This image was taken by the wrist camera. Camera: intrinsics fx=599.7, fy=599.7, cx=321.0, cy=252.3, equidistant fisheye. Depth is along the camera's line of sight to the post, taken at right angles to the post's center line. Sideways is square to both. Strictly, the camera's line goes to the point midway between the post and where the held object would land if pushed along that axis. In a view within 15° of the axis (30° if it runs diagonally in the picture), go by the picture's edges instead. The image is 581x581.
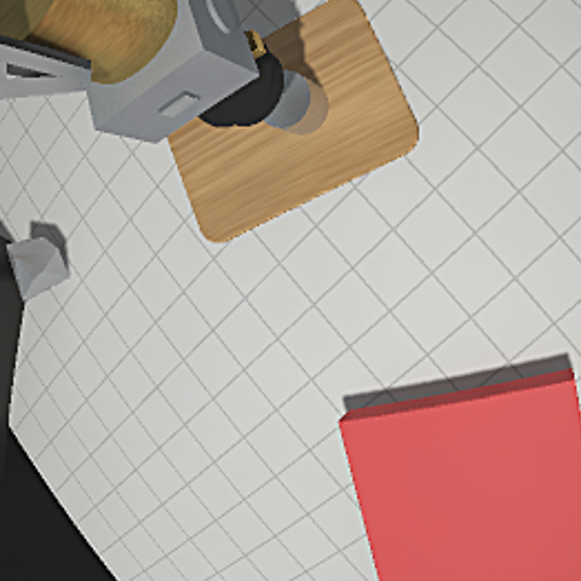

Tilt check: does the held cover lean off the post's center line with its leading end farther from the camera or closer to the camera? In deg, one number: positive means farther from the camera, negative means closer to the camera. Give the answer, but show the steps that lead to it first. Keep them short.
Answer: If it were straight, the held cover would be seen about 31° from end-on
It's seen about 38° from end-on
Its rear end leans 38 - 31 = 7° farther from the camera, so its leading end points closer to the camera
Answer: -7
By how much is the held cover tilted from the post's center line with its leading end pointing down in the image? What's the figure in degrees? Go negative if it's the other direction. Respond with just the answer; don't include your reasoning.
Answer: 0
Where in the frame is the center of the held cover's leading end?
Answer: (249, 86)
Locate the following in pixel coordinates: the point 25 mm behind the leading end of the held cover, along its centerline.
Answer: (199, 65)
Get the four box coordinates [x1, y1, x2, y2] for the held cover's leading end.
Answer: [216, 48, 284, 126]
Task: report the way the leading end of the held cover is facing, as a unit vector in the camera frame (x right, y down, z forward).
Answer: [0.46, 0.01, 0.89]
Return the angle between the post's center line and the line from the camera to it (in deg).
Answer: 27
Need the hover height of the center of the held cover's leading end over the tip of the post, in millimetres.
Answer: 24.7
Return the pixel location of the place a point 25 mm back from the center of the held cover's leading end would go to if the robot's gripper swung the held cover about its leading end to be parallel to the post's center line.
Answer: (207, 69)
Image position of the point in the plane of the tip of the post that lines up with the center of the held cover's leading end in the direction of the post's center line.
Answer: (282, 100)
